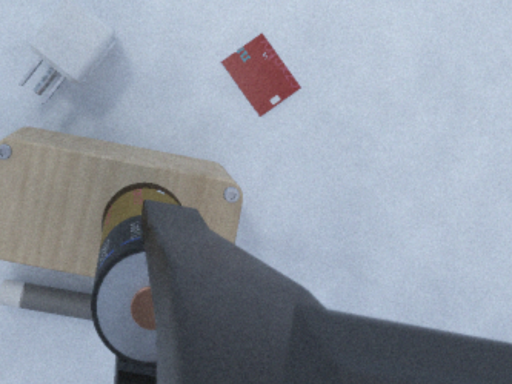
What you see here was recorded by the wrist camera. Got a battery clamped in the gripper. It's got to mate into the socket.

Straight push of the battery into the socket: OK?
Yes. It's lined up and straight, so slide it straight in.
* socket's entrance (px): (144, 225)
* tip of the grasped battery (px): (145, 230)
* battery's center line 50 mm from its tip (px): (150, 288)
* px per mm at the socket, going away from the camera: 2.5
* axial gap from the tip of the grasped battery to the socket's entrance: 6 mm
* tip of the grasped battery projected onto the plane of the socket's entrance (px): (145, 225)
